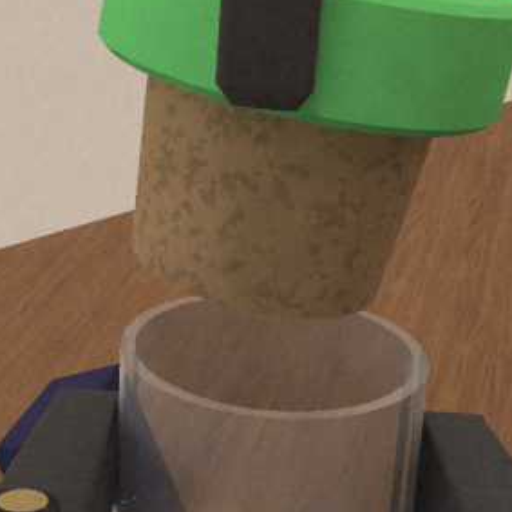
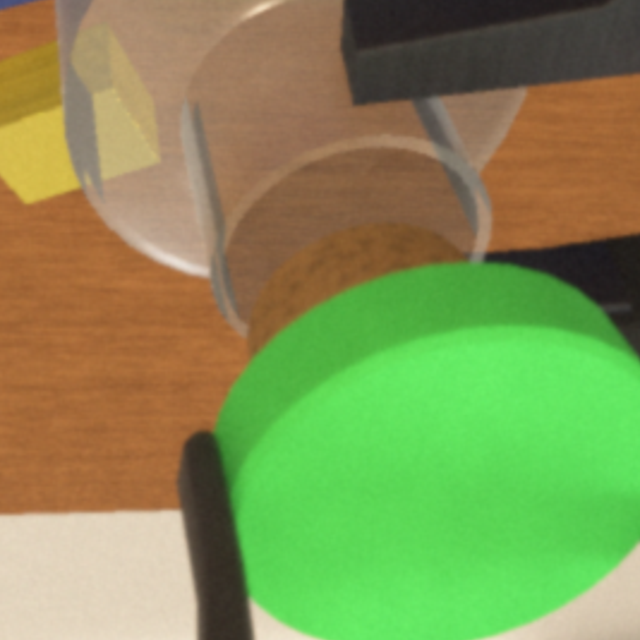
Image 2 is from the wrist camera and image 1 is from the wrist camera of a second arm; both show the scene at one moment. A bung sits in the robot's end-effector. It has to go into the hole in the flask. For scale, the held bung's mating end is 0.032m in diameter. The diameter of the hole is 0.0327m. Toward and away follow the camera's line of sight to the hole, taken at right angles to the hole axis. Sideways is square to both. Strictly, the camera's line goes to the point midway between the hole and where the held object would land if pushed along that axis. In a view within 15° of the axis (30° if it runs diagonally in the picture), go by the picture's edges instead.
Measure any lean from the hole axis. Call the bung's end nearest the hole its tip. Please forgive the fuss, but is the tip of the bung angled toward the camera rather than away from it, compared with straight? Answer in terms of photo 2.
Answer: No
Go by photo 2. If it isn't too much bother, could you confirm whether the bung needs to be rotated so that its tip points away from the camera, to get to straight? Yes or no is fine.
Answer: No
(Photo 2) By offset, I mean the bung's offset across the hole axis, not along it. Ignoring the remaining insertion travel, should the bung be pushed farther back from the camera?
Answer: No.
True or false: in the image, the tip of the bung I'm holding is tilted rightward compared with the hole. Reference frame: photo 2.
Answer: False
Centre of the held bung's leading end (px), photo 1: (254, 263)
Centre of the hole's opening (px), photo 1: (273, 347)
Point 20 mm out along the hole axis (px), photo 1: (285, 184)
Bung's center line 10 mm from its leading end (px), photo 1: (272, 182)
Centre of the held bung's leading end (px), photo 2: (360, 325)
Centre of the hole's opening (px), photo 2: (347, 257)
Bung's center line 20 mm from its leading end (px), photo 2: (403, 421)
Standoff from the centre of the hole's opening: 10 mm
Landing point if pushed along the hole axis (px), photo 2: (343, 275)
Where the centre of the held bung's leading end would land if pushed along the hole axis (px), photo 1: (248, 344)
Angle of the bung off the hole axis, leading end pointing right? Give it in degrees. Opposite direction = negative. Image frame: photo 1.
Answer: -8
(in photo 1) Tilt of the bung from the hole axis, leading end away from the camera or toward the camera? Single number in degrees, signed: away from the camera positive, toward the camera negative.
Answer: 1
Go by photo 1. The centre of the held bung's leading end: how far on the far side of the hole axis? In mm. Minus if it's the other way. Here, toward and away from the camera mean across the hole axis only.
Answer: 0
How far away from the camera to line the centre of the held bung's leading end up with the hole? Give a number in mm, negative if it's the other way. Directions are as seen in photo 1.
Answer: 0
